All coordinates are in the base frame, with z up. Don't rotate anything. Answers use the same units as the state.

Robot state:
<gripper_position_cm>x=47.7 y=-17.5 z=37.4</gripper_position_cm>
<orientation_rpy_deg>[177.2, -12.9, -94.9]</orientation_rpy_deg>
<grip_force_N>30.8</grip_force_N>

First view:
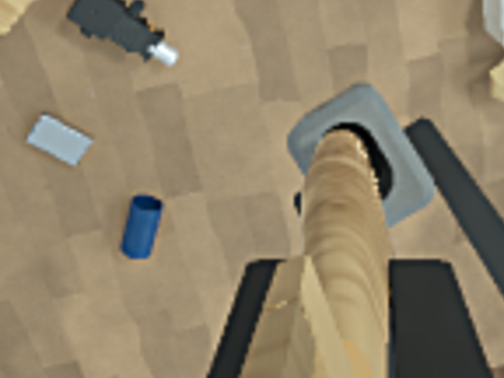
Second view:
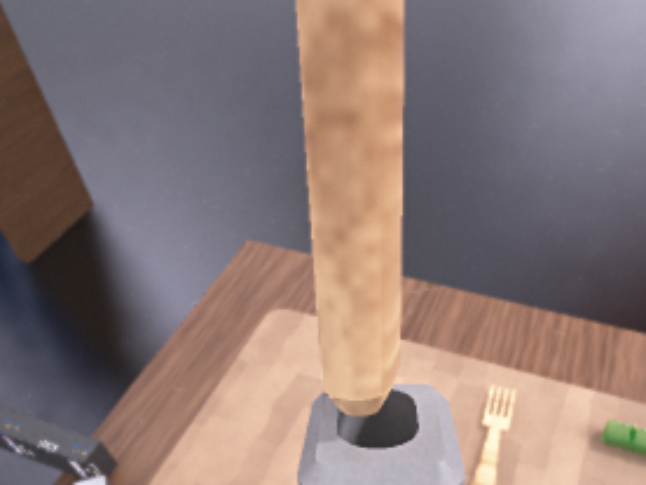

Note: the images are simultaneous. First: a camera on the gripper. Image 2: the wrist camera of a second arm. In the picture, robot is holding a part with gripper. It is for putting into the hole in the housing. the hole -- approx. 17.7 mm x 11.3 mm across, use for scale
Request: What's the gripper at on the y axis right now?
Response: -17.5
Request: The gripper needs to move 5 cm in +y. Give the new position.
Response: x=47.7 y=-12.5 z=37.4
